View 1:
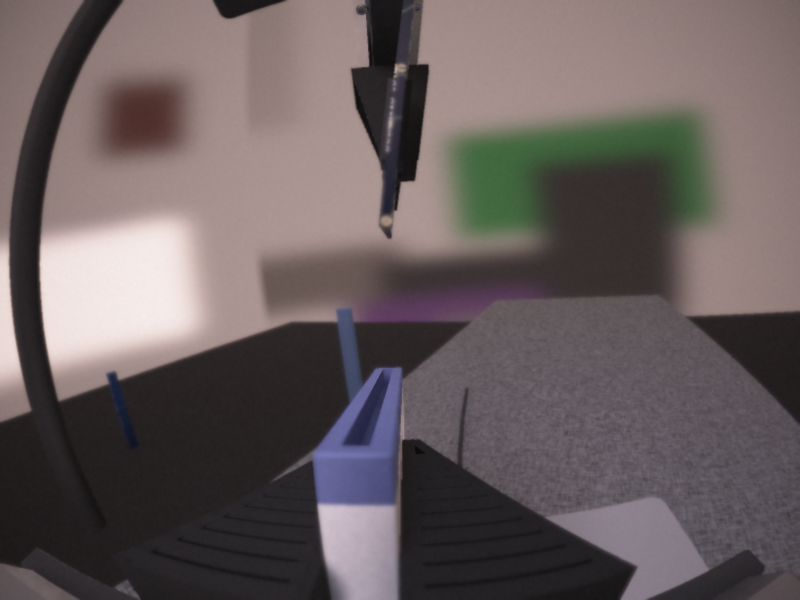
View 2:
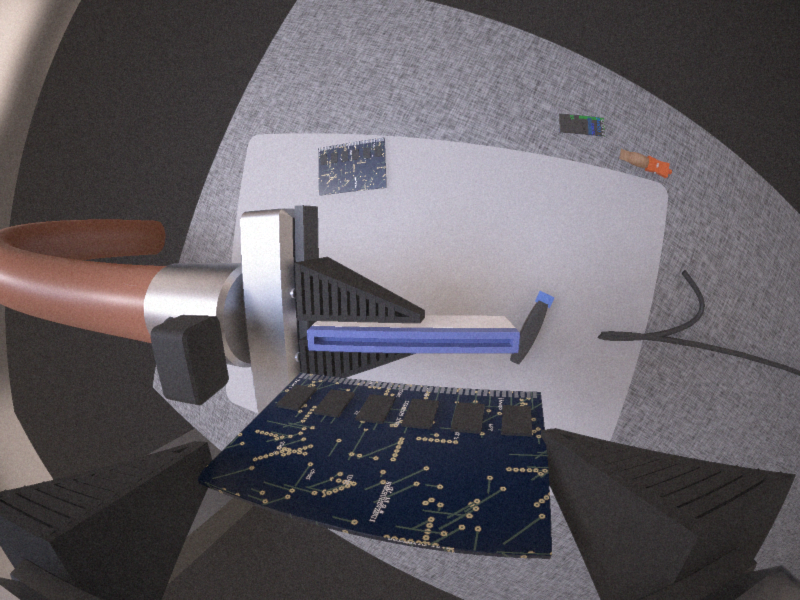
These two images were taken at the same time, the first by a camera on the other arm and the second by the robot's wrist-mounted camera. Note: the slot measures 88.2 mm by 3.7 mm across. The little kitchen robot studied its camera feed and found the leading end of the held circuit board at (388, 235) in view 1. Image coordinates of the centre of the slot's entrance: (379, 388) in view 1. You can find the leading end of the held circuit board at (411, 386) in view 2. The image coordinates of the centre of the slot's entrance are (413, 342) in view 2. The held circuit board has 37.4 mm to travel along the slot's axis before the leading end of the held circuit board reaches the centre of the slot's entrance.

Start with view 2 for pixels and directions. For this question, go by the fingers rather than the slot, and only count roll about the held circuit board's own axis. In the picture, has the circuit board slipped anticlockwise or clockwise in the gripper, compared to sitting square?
anticlockwise
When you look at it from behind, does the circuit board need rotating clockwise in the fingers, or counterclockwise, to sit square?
clockwise
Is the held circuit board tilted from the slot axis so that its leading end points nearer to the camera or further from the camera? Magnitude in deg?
8 degrees nearer
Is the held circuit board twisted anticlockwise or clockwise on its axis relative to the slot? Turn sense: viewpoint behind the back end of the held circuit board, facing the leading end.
Anticlockwise
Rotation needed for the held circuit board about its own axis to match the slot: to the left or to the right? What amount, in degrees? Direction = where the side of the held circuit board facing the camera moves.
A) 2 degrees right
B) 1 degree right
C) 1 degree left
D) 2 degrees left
A
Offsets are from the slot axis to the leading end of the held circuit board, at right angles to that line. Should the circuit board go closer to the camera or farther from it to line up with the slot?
Closer
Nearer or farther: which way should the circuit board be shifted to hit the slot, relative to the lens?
Nearer
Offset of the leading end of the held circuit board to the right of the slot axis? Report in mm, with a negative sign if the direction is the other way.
0.3
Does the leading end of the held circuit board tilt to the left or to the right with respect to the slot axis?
Right
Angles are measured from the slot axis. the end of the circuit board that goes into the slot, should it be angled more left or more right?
left
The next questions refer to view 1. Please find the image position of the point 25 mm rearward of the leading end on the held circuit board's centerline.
(397, 138)
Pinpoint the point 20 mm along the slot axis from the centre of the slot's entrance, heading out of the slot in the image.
(376, 306)
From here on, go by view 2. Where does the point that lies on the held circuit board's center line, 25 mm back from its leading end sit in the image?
(390, 431)
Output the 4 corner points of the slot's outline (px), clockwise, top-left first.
(314, 336), (513, 339), (512, 347), (314, 344)
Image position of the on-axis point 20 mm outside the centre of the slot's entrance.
(412, 359)
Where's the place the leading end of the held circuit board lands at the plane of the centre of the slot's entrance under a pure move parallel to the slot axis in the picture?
(413, 350)
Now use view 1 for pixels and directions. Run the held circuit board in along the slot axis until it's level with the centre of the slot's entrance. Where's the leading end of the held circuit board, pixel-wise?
(393, 388)
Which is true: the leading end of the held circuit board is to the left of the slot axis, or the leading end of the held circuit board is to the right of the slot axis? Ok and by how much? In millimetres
3.4 mm right
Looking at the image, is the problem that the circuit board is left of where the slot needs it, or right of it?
It's right of it.
